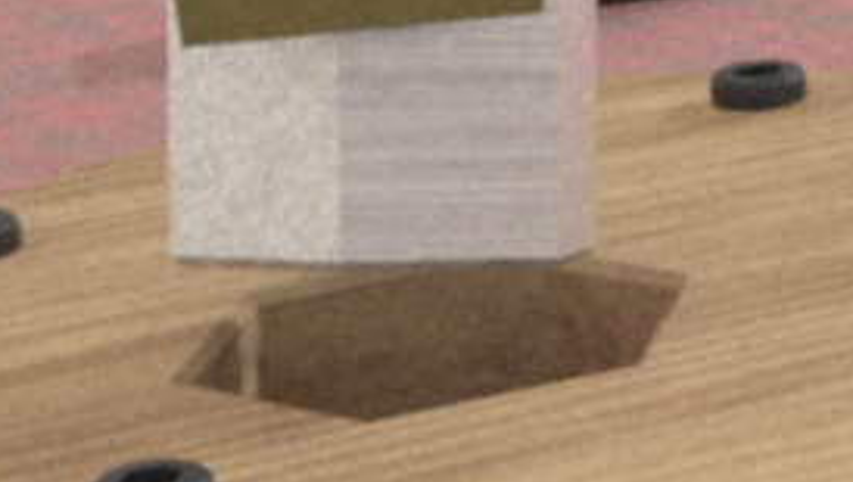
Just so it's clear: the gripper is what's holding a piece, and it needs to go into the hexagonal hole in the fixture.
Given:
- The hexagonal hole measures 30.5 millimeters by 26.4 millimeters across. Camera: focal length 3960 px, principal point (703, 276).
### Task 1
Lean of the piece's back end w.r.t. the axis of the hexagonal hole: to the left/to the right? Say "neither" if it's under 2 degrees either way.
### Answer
Right
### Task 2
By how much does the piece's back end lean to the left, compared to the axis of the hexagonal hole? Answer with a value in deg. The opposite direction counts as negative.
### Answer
-6.9
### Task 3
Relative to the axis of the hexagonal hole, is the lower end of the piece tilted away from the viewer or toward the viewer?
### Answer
Toward
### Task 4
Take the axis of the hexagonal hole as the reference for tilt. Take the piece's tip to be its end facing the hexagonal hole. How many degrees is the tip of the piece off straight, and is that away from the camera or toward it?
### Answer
14.3°, toward the camera
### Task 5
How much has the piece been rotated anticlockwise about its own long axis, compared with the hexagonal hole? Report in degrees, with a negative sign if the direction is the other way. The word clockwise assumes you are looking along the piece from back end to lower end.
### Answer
3.6
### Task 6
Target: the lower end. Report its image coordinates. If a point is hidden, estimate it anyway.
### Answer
(387, 262)
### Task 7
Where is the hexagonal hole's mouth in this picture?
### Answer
(435, 326)
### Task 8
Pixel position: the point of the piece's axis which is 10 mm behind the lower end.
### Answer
(386, 91)
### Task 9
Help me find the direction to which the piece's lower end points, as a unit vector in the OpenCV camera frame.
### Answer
[0.00, 1.00, 0.05]
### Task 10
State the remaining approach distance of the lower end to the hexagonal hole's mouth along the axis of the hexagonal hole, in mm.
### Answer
4.4 mm
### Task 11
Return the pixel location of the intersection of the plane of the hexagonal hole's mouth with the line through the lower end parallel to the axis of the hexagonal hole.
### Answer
(397, 333)
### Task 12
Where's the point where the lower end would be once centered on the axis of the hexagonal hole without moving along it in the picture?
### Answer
(426, 255)
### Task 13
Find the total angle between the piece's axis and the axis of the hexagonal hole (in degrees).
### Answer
15.9
